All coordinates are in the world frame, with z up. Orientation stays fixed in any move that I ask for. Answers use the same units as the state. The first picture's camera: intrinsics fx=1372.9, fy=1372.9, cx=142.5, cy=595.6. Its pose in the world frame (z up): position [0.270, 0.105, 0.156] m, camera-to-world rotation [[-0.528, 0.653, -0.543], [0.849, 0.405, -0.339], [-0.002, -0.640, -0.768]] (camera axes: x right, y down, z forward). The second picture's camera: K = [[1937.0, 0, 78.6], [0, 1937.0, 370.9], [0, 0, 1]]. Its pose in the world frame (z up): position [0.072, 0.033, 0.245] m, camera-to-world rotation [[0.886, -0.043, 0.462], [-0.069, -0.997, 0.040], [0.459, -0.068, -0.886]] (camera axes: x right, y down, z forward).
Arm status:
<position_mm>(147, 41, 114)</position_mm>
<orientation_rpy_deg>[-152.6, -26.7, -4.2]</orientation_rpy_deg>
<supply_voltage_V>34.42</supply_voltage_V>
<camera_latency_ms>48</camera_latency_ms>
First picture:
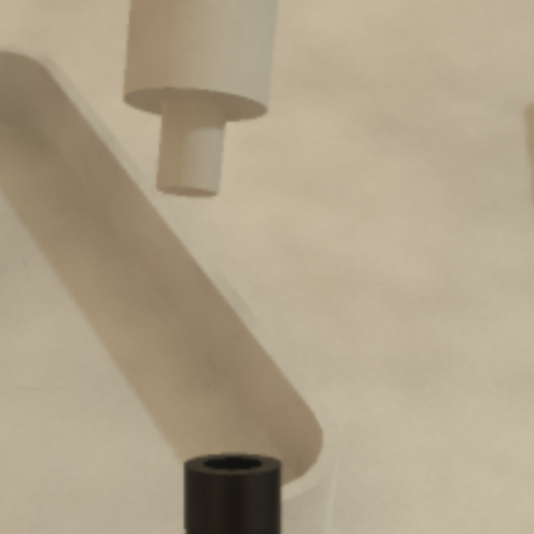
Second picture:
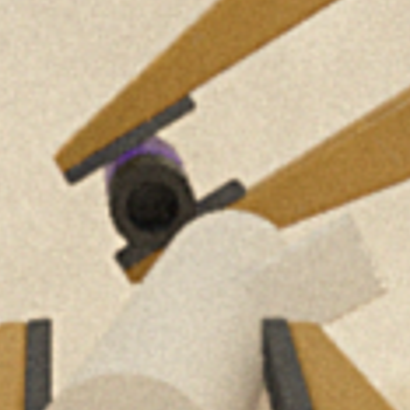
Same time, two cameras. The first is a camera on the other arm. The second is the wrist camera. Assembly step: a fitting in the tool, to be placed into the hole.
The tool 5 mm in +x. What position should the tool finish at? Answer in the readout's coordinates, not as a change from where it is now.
(152, 41, 114)
